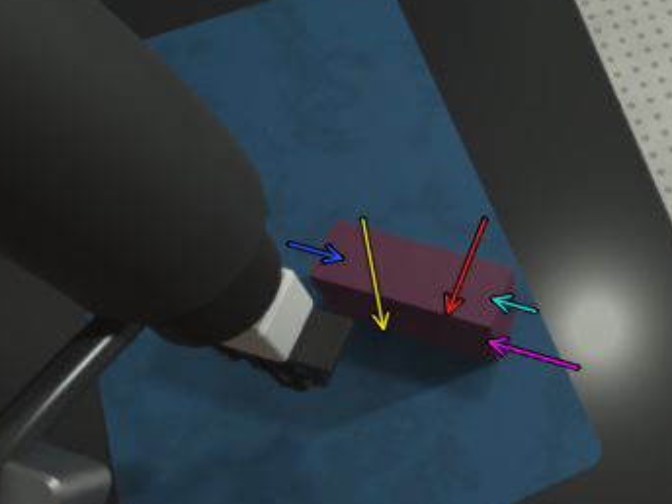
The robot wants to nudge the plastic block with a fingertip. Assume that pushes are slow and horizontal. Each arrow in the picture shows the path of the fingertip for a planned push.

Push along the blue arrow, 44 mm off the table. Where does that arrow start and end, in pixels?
From (289, 243) to (340, 258)

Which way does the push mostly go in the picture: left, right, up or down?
right

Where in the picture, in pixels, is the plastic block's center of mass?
(418, 291)

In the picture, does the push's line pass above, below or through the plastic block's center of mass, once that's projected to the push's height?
Through it

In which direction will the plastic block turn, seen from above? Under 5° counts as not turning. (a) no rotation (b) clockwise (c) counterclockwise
a
